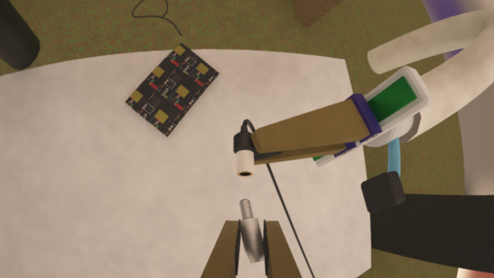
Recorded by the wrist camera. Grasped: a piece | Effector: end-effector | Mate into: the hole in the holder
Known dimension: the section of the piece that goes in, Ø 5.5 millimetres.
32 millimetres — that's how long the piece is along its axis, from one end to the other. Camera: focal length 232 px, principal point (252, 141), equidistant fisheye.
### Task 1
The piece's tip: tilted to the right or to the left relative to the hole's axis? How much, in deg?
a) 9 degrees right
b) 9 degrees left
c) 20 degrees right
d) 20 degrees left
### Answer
b
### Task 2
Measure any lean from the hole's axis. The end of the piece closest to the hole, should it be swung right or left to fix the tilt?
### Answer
It should be swung right.
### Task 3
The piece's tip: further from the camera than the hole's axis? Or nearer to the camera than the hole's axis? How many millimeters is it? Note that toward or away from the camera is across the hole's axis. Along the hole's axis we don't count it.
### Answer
nearer, 1.4 mm
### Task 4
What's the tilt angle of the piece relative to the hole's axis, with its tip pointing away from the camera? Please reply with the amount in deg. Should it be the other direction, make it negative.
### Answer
4
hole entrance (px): (245, 174)
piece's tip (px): (244, 200)
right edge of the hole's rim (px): (251, 173)
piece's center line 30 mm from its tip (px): (256, 257)
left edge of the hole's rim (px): (239, 174)
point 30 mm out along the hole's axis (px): (247, 229)
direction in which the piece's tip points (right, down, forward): [-0.20, -0.84, 0.50]
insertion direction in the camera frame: [-0.04, -0.89, 0.46]
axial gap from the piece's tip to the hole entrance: 14.7 mm
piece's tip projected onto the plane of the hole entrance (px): (243, 173)
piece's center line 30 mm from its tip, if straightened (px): (246, 258)
